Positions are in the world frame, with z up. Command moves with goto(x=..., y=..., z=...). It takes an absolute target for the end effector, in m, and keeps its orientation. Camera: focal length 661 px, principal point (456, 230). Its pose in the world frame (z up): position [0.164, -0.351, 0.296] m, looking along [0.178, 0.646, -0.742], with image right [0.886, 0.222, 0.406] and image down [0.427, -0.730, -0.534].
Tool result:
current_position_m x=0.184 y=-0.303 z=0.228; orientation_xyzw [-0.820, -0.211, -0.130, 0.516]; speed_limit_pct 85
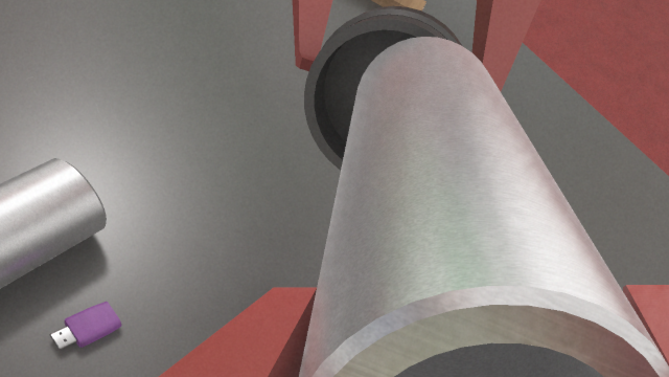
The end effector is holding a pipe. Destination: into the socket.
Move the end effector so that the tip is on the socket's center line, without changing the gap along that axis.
goto(x=0.175, y=-0.305, z=0.224)

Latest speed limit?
85%

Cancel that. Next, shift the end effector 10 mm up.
goto(x=0.184, y=-0.303, z=0.238)
